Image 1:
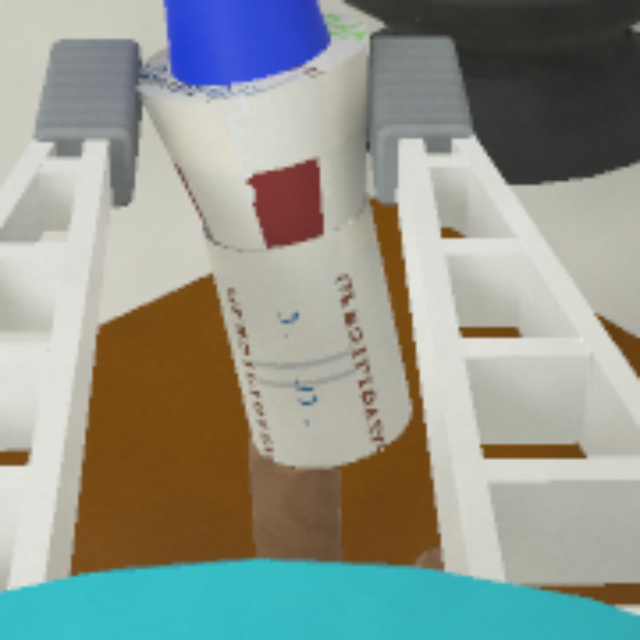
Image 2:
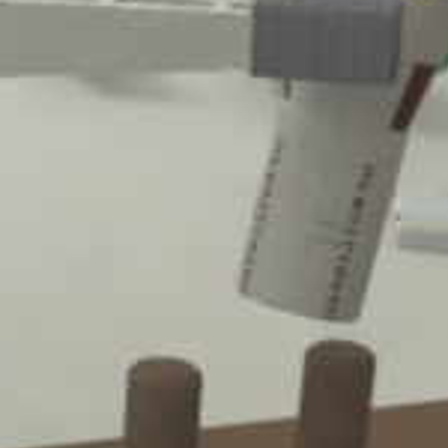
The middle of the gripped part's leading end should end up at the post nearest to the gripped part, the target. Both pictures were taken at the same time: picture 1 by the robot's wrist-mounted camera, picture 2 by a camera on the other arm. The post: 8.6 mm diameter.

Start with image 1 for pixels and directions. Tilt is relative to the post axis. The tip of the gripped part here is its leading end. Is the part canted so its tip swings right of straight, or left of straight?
Right
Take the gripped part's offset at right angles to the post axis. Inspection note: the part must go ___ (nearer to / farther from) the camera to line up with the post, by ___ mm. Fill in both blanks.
Farther from, 6 mm
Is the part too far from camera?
No
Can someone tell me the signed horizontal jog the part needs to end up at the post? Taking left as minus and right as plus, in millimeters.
-4 mm
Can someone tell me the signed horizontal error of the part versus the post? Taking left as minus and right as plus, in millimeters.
+4 mm
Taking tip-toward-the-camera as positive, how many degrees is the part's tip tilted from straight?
8 degrees
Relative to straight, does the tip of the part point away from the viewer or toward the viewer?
toward
